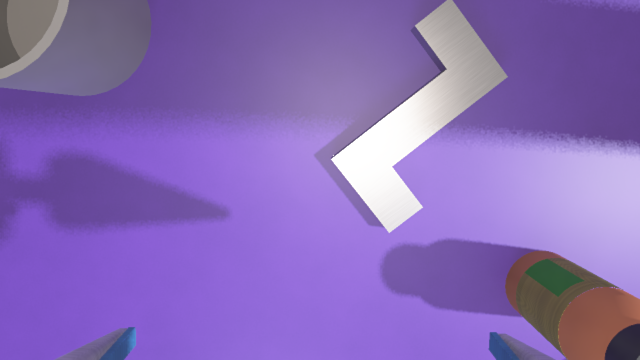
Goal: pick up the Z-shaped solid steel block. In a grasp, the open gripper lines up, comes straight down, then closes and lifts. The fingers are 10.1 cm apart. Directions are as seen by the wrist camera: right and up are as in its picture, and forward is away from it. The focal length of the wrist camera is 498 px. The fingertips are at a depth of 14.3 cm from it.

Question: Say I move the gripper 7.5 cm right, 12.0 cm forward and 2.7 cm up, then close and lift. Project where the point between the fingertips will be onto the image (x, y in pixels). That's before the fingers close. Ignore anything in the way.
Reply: (457, 215)

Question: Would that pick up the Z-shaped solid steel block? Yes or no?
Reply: No
